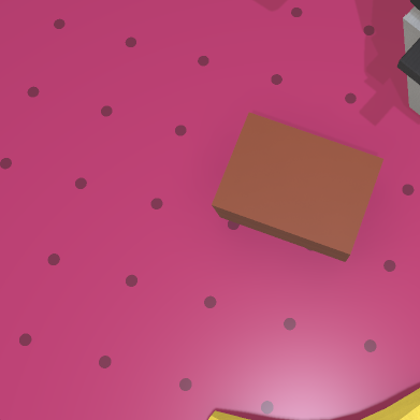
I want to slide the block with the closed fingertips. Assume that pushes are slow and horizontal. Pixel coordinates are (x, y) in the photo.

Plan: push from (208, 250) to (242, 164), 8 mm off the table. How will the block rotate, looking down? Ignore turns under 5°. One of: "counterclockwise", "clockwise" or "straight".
clockwise
